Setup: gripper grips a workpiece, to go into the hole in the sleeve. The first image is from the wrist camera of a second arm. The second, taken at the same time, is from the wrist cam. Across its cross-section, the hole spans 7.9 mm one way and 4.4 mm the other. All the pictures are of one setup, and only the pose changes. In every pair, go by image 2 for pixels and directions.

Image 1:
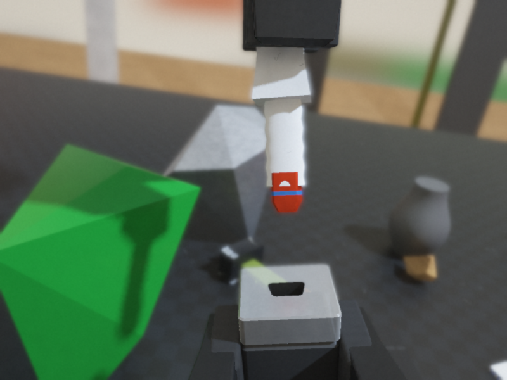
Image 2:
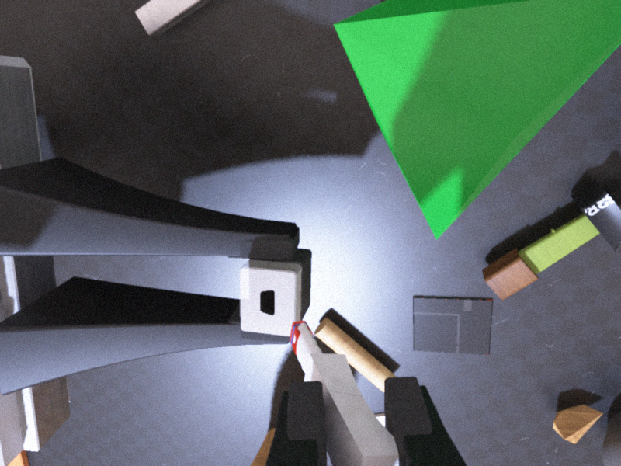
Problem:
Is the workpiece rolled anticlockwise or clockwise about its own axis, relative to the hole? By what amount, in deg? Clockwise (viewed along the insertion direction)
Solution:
Clockwise, 8.4°
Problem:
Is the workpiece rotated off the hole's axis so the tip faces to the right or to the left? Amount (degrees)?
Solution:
Left, 26.9°
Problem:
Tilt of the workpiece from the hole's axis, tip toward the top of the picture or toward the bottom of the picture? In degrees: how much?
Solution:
Up, 1.5°
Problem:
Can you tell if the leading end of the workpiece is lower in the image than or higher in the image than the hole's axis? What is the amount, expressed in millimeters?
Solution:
Lower, 1.3 mm
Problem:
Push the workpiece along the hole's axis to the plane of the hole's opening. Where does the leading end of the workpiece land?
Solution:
(305, 309)

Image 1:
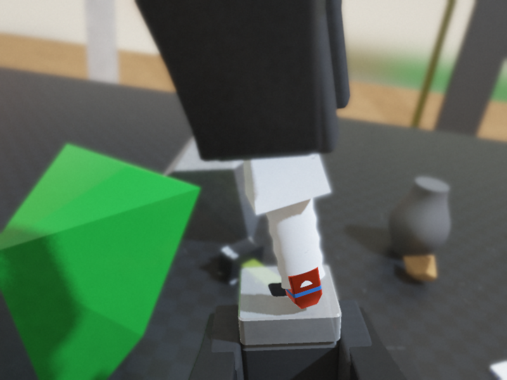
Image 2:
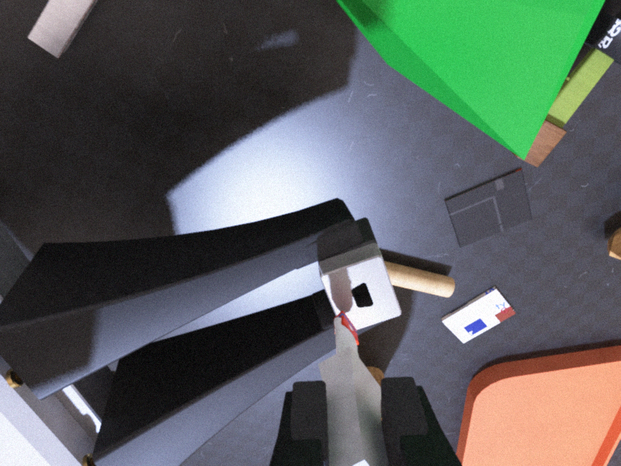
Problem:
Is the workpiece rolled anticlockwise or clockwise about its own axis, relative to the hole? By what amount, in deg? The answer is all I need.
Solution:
Anticlockwise, 13.1°
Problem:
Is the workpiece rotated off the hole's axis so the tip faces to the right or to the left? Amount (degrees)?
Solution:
Right, 2.1°
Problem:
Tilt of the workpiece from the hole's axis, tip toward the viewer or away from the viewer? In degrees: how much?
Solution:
Away, 8.4°
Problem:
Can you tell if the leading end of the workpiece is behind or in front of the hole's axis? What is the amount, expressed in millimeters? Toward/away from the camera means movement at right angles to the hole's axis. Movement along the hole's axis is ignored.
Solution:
Behind, 4.4 mm
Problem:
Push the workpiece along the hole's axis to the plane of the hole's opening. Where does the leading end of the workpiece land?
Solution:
(342, 314)

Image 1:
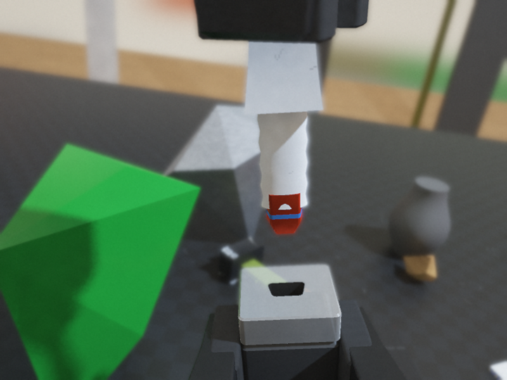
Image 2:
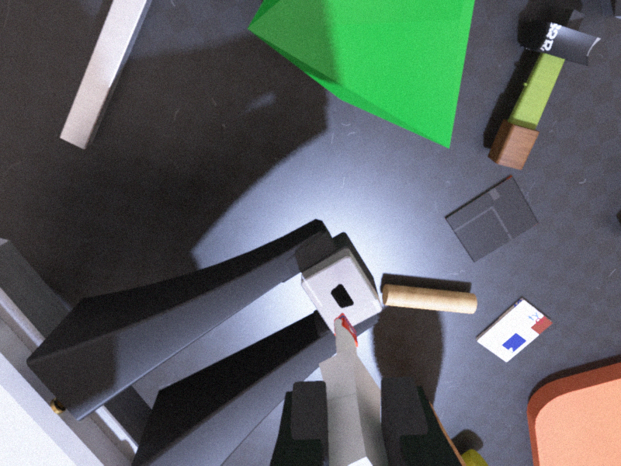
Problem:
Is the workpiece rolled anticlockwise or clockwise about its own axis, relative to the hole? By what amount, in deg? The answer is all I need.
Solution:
0.0°
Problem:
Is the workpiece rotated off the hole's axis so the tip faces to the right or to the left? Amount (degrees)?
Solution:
0.0°
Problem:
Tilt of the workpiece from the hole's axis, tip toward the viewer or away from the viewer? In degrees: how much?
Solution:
0.0°
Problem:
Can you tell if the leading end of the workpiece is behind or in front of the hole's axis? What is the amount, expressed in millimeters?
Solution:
0.0 mm
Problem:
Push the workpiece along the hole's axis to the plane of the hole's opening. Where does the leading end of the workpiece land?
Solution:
(341, 296)

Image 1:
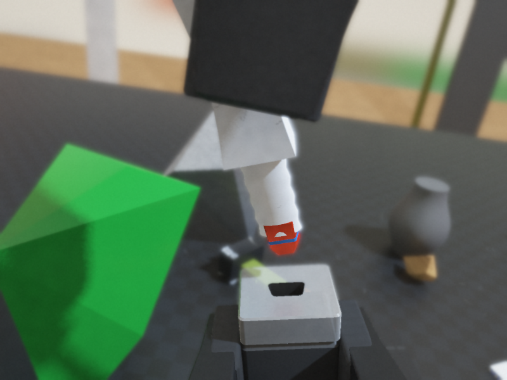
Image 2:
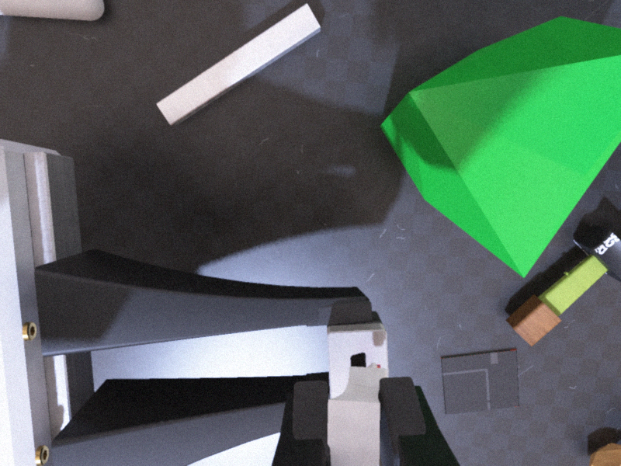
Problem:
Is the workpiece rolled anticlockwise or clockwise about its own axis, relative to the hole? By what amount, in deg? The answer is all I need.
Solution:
Clockwise, 3.4°
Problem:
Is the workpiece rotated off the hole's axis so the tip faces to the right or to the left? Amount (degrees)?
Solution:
Right, 6.6°
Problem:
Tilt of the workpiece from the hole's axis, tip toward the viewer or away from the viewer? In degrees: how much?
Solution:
Away, 11.9°
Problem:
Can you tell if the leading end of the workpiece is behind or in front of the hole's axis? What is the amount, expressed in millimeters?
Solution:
Behind, 0.9 mm
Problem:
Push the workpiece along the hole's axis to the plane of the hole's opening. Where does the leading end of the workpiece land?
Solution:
(371, 366)
